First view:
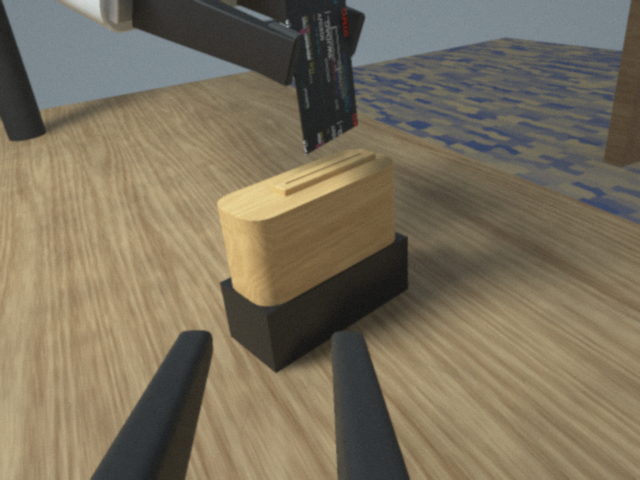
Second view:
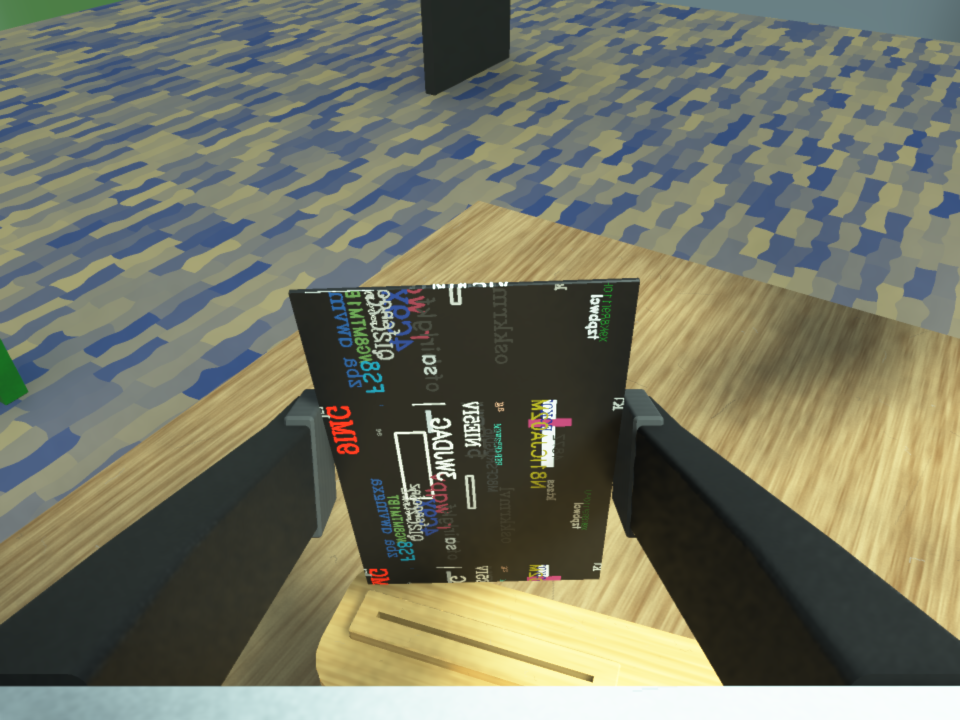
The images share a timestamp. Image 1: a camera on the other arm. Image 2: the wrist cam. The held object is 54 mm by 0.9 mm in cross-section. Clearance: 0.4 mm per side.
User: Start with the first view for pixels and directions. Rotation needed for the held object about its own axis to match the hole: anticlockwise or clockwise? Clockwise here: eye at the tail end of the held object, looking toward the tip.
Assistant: clockwise
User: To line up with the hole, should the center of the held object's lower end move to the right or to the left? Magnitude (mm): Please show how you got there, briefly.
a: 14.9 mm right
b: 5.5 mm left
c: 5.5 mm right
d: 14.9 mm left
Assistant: Tip at (333, 139), hole at (325, 167)
Gap along the axis ≈ 16.7 mm
Pushed straight in, it lands at (336, 169)
Its miss has a component of 10.2 px to the right
Scale that way ≈ 1.87 px/mm
Offset = 10.2 / 1.87 = 5.5 mm
So: b
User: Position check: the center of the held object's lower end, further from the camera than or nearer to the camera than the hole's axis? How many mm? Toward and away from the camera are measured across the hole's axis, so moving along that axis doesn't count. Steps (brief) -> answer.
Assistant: The first view: tip at (333, 139), hole at (325, 167)
The second view: tip at (483, 580), hole at (481, 645)
Let g be the gap along the axis, d the offset away from the first view's camera, and s the offset to the right in the first view
s ≈ 5.4 mm
In the first view it looks 14.2 mm out along the axis: 0.93 g + 0.36 d = 14.2
In the second view it looks 0.7 mm across the axis (right is positive): -0.86 d - 0.51 s = 0.7
Solving: g = 16.8 mm, d = -4.0 mm
So: 4.0 mm nearer
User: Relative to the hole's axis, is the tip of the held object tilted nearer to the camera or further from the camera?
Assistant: nearer
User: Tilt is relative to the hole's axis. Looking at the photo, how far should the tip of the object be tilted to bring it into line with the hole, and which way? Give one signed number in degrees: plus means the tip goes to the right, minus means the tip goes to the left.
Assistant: -2°
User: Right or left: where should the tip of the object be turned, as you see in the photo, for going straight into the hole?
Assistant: left
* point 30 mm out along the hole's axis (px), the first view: (320, 112)
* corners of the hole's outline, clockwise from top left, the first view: (285, 182), (359, 153), (361, 153), (287, 183)
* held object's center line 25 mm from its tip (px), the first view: (327, 90)
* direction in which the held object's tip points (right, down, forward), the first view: [0.14, 0.91, 0.40]
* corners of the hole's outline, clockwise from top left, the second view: (381, 612), (591, 675), (589, 681), (378, 617)
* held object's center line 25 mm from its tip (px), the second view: (478, 517)
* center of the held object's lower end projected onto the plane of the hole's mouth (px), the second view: (483, 620)
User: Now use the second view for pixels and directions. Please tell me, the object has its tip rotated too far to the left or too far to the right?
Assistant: Too far to the right.
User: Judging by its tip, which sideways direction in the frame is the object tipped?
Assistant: Right
